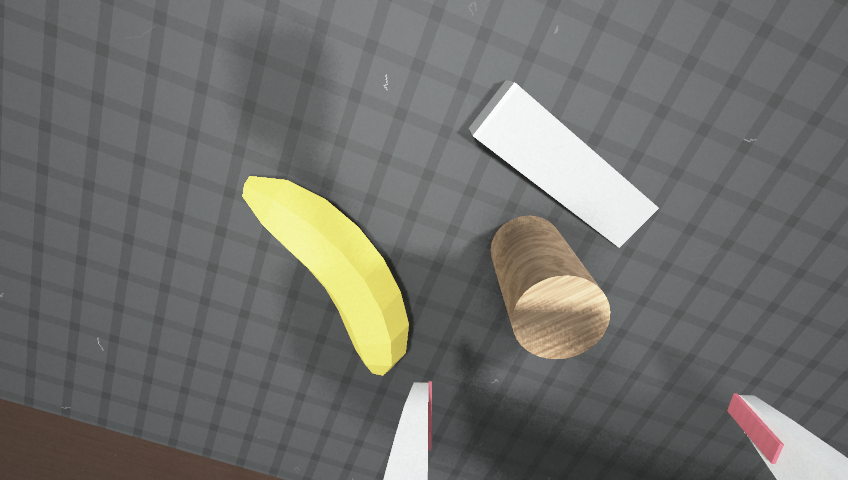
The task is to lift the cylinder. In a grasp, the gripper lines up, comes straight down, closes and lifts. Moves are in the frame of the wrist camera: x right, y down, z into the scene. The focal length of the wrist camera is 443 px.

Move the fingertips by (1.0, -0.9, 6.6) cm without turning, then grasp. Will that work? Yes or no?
No

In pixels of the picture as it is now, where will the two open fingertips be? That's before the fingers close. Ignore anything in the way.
(451, 320) and (649, 328)
